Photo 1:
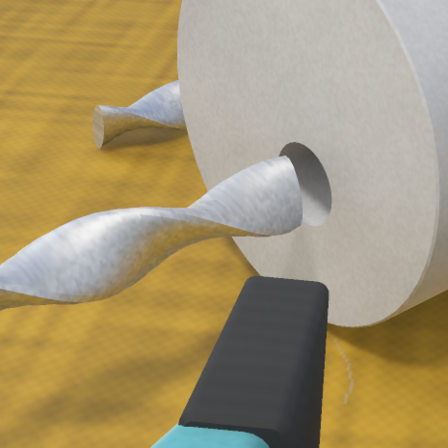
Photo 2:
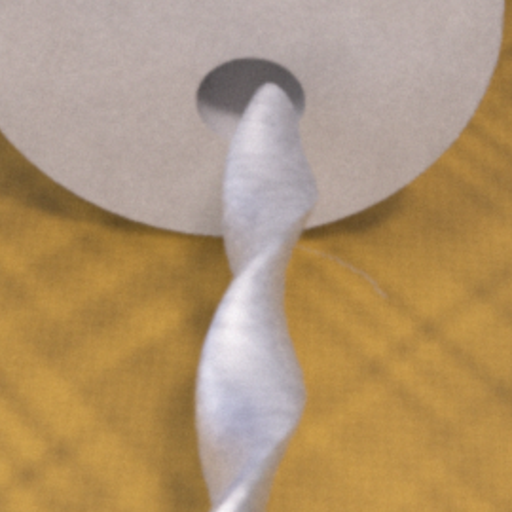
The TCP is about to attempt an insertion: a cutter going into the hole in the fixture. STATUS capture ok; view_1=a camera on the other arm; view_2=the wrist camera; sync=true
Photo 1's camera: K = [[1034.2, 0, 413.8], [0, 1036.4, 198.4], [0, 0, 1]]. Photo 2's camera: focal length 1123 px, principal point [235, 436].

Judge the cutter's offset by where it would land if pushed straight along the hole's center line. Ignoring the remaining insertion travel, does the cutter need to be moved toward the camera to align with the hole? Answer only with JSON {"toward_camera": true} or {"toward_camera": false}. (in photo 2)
{"toward_camera": false}

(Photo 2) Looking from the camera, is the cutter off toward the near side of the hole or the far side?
Near side

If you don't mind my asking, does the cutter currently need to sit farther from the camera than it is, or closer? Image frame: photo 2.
farther

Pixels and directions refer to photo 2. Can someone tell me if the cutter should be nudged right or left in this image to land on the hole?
It should be nudged left.

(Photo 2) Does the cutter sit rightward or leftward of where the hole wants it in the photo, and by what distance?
Rightward, 3.1 mm

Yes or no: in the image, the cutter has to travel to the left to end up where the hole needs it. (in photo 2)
Yes

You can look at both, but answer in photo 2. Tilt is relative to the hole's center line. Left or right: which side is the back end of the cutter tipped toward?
Left

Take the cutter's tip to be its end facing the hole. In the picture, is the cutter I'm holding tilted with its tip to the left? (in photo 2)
No

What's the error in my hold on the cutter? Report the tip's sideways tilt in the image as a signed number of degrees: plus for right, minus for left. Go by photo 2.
2.9°
